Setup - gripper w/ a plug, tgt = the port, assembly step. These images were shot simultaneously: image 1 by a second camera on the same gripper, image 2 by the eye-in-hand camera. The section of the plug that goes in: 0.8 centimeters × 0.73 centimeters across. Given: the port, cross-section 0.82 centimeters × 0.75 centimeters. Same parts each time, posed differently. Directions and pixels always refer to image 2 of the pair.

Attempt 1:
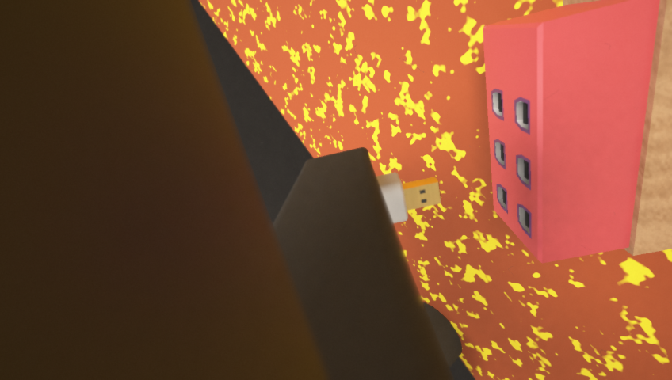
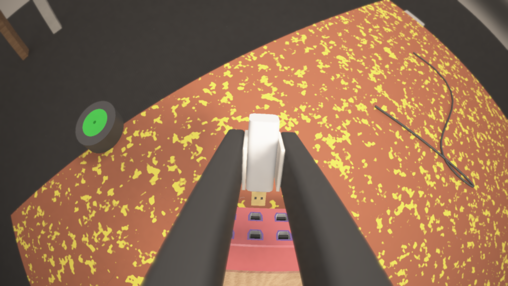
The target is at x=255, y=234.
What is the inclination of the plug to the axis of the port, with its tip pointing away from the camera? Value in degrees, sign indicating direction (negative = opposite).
0.0
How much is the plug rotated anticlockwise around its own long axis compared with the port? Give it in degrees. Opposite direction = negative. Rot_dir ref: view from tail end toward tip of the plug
0.0

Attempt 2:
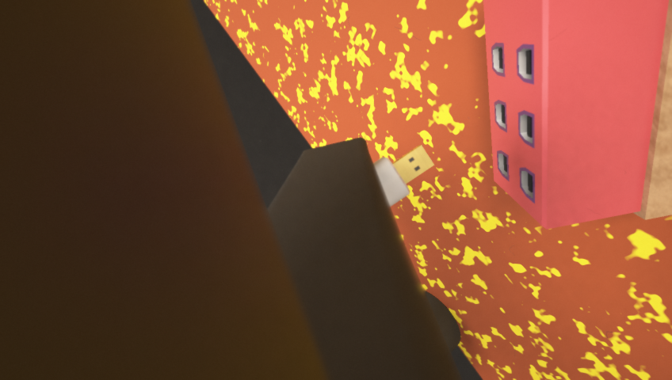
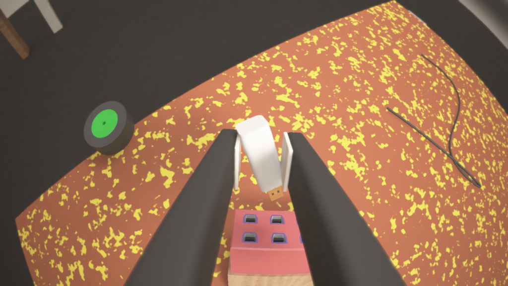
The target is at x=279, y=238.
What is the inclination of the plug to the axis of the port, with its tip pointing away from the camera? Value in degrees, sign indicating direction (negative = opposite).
14.4
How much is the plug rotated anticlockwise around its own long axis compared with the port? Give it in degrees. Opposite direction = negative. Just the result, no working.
17.5

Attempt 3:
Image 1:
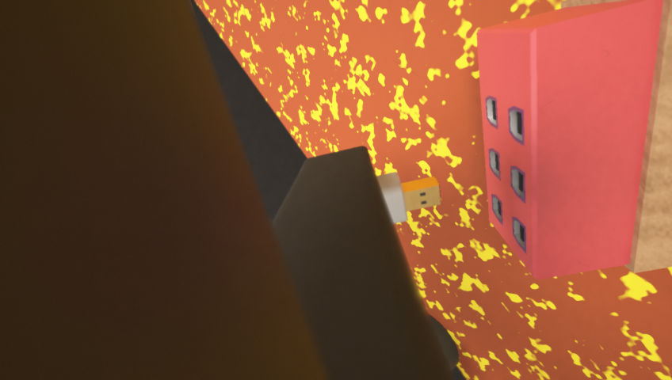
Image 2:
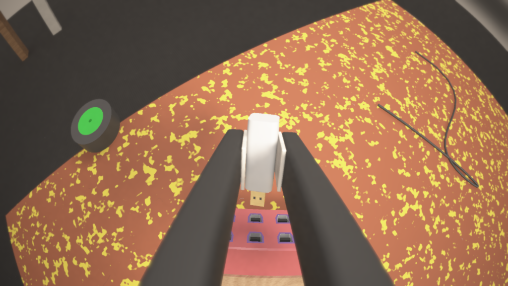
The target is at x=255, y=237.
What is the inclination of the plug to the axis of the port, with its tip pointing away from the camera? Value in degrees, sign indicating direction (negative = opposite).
0.0
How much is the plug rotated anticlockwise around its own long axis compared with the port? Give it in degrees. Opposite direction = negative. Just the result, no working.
-10.0

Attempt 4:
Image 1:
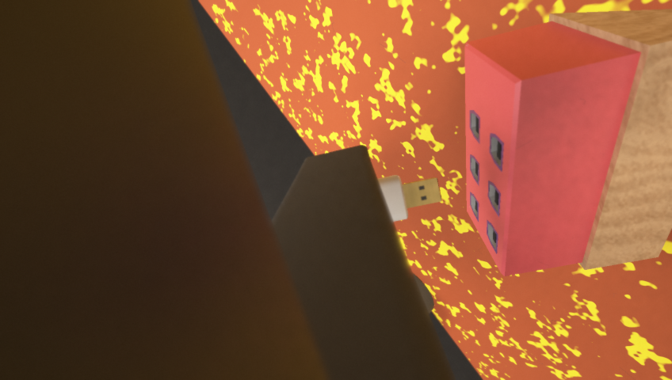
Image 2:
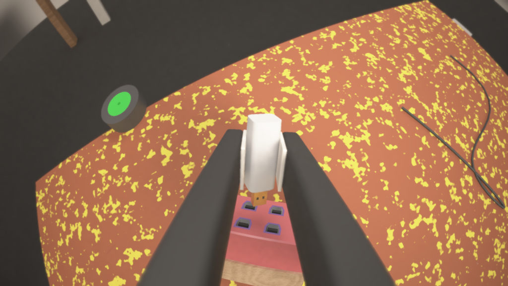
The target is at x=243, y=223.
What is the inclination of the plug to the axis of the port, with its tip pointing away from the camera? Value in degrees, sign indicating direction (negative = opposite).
0.2
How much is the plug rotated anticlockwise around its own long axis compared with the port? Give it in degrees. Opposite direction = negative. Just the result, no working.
32.8
